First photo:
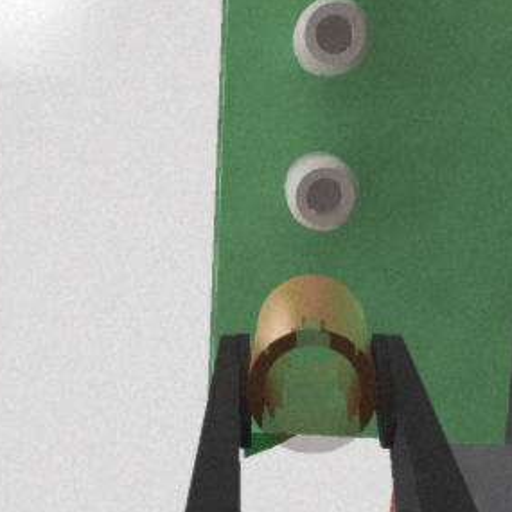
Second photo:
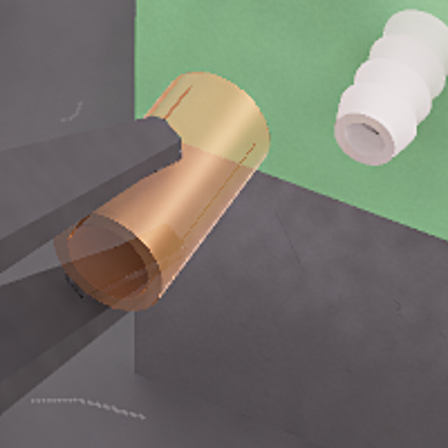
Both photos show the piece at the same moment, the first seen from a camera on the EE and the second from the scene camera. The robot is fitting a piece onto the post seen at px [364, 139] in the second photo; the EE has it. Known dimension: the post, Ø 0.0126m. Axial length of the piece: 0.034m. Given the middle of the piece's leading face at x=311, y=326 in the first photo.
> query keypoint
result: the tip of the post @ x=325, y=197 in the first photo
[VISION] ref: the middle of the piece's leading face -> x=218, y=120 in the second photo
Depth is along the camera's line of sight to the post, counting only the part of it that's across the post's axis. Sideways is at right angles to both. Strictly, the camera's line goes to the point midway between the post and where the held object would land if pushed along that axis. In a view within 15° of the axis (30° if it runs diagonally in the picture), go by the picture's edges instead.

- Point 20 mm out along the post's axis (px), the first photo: x=332, y=209
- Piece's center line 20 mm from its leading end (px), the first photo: x=311, y=362
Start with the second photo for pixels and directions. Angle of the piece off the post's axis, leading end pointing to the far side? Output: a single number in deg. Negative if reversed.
1
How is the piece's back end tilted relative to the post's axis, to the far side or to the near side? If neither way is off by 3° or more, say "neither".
neither
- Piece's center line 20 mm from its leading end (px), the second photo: x=154, y=203
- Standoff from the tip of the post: 8 mm
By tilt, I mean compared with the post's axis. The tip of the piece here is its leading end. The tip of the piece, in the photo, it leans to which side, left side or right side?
right
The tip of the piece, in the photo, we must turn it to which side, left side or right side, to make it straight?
left
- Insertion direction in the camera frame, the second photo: [0.39, -0.76, 0.52]
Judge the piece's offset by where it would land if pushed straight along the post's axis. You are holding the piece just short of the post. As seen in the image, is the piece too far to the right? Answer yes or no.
No
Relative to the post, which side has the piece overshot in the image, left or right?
Left
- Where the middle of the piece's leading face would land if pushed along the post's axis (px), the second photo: x=240, y=87
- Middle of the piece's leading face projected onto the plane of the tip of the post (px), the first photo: x=309, y=317
